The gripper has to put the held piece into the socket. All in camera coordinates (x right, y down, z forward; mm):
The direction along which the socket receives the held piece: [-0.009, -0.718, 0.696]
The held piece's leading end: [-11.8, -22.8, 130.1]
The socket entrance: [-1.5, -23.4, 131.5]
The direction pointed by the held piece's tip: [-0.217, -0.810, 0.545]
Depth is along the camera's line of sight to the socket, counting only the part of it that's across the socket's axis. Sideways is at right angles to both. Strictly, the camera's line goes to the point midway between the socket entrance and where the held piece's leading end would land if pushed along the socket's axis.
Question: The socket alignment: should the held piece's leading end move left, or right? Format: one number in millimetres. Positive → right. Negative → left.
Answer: 10.4
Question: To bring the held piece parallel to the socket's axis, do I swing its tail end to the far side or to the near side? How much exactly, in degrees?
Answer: 9° to the near side
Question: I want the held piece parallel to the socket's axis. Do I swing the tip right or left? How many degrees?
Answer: 13° right
